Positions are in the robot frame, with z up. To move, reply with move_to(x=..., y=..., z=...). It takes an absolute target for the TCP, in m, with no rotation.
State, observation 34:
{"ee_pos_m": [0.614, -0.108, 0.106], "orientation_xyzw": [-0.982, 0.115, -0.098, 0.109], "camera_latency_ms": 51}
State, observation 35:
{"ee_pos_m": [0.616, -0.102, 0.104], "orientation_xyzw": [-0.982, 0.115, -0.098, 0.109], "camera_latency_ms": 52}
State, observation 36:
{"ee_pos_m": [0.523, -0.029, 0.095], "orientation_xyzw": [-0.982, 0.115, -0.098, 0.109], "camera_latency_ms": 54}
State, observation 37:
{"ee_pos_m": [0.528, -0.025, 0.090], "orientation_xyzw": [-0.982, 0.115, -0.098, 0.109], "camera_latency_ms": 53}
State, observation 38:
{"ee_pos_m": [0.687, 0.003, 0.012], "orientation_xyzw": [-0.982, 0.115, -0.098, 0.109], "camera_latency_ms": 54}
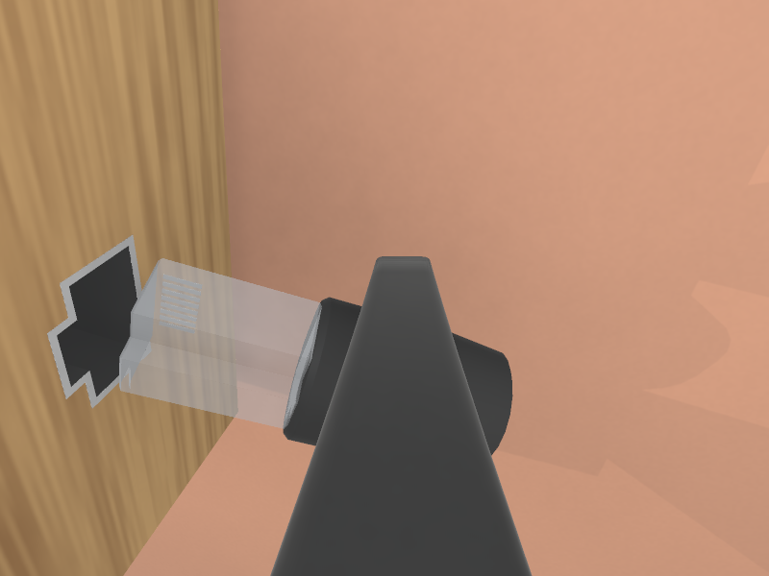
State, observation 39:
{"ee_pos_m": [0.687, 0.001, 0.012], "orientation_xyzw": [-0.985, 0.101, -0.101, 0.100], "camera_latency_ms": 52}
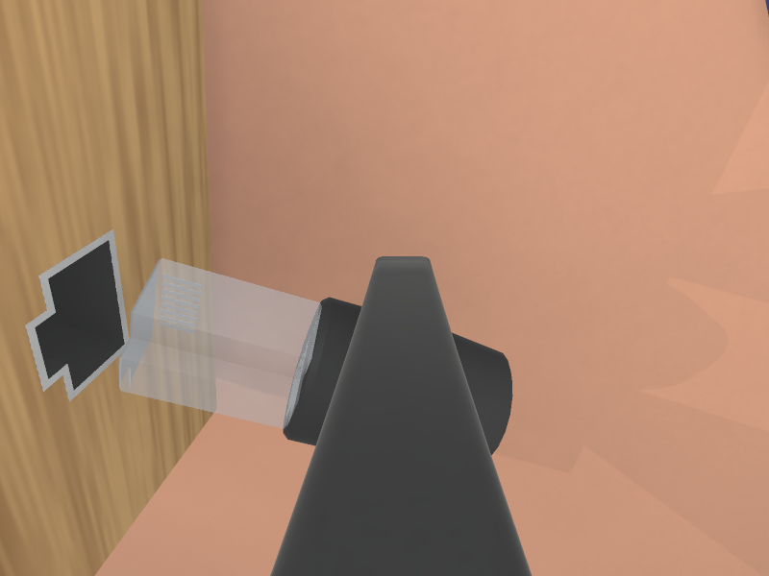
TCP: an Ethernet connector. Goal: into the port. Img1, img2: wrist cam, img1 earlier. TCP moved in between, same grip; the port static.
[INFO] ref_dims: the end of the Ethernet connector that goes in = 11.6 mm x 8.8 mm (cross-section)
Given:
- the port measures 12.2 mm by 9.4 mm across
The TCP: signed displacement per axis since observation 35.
[0.071, 0.103, -0.092]
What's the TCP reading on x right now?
0.687 m
